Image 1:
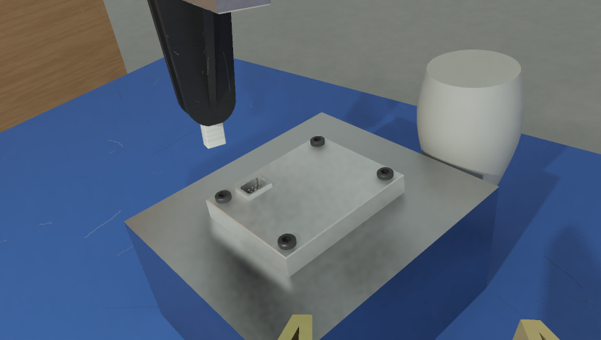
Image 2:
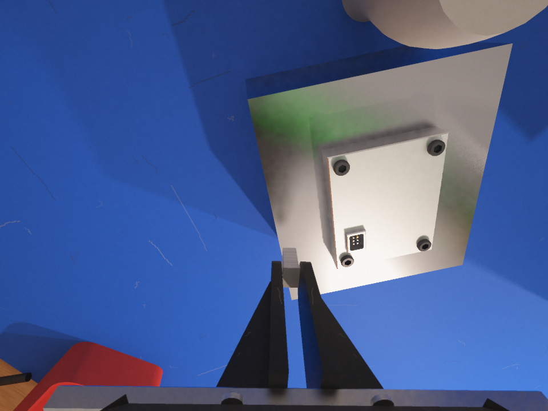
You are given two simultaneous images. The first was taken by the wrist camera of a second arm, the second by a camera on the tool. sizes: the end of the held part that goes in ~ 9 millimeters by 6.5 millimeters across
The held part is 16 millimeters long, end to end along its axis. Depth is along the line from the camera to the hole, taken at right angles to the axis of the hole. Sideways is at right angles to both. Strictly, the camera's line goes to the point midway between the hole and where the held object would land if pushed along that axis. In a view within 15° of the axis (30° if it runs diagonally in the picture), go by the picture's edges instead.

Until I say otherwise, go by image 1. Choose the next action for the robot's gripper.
Swing the held part's tail end 4° left and 7° towards the camera, pivoting on its leading end. Roll it 13° counterclockwise, as seen from its tail end. Shift the held part 12 mm right and 33 mm towards the camera. Then guide it straight in.
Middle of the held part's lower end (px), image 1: (215, 144)
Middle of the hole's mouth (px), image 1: (253, 185)
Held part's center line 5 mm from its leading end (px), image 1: (213, 134)
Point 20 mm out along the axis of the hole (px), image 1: (244, 145)
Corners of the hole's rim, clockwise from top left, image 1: (239, 187), (257, 177), (267, 183), (249, 194)
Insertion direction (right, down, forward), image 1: [0.12, 0.81, 0.57]
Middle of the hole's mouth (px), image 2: (356, 242)
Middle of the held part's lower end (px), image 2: (288, 255)
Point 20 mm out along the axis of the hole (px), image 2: (372, 270)
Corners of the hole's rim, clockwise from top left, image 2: (349, 236), (363, 233), (363, 248), (350, 251)
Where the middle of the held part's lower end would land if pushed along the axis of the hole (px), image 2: (287, 249)
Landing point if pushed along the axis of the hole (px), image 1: (217, 152)
